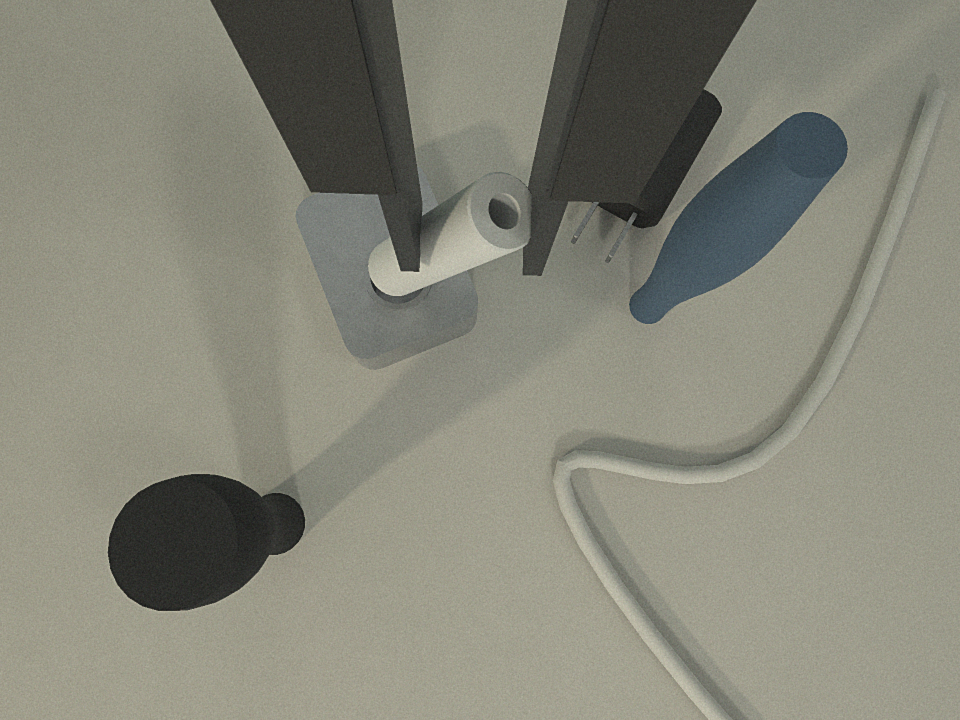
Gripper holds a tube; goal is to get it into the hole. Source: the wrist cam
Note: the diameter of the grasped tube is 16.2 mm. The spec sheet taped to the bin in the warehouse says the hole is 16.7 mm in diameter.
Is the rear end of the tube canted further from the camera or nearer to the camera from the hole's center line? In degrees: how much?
15° nearer

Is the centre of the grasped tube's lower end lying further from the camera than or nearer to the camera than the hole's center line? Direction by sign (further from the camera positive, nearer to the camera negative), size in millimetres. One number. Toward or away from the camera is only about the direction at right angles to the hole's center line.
0.1

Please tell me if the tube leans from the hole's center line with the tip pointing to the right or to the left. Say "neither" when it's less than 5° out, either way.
Left

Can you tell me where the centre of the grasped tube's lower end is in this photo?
[395, 268]

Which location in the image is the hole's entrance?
[398, 276]

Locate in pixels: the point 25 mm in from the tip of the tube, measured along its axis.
[429, 250]

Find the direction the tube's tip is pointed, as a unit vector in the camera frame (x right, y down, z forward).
[-0.45, 0.05, 0.89]

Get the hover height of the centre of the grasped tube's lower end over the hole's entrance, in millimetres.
7.7

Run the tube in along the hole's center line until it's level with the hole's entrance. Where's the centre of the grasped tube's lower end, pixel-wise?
[398, 276]
